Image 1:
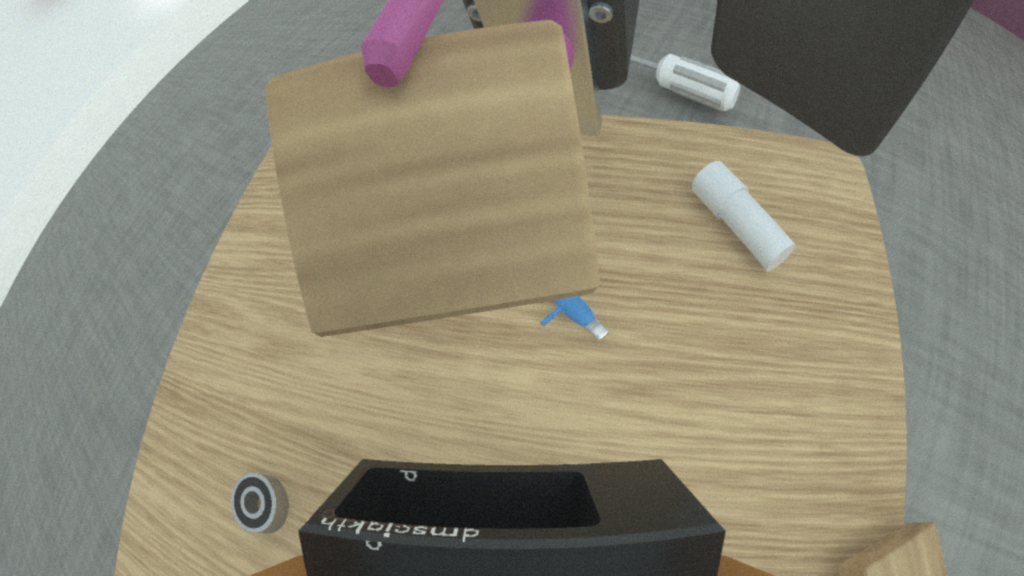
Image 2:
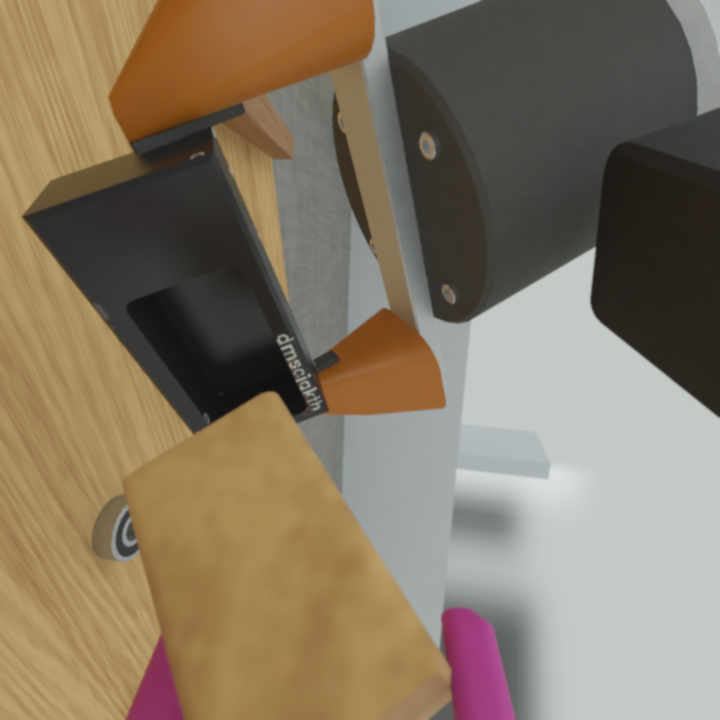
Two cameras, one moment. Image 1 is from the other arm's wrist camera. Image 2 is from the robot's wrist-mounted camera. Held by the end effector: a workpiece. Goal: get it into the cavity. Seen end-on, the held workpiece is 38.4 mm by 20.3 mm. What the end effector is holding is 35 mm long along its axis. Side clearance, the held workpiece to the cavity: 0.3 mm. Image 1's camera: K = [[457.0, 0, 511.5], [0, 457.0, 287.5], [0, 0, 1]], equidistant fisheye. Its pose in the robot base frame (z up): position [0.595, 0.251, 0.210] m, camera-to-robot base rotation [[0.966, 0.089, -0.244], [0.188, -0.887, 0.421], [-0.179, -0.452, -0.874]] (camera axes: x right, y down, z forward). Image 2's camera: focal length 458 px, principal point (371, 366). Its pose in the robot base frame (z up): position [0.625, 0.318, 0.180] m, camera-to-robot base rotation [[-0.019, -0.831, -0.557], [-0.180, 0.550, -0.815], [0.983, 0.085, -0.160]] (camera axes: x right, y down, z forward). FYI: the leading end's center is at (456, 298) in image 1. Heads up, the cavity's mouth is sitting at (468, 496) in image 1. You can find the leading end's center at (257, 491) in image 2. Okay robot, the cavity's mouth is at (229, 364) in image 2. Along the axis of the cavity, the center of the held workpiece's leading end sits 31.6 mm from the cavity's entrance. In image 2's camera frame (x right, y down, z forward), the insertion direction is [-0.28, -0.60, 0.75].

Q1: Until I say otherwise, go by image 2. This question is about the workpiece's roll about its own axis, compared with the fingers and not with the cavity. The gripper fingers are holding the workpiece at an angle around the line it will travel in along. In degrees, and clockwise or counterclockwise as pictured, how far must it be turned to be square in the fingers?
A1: 13 degrees, clockwise
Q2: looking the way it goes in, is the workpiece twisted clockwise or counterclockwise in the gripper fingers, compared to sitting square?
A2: counterclockwise
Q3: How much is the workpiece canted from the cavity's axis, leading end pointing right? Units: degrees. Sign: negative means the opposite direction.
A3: -16
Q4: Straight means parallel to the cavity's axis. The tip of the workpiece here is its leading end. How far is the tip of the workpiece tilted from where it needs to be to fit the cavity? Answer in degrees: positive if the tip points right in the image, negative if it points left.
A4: -16°
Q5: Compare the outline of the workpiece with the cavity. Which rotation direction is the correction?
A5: Clockwise
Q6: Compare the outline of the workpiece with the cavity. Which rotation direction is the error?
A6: Counterclockwise
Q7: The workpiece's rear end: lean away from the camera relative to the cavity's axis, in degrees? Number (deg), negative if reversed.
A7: 4
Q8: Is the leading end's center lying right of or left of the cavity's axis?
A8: Right
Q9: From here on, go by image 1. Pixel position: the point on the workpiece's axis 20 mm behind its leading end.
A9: (431, 159)
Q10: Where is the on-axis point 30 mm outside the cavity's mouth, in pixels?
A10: (465, 309)
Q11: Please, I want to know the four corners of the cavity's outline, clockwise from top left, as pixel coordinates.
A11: (370, 466), (581, 470), (603, 525), (329, 516)
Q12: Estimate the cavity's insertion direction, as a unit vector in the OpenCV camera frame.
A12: [0.00, 1.00, -0.01]
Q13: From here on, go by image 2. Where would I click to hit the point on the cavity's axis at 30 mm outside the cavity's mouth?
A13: (239, 484)
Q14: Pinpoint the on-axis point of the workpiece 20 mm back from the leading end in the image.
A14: (317, 615)
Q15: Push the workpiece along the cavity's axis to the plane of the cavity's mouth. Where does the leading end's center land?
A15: (242, 365)
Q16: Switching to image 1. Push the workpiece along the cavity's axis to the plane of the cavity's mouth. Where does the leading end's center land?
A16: (460, 501)
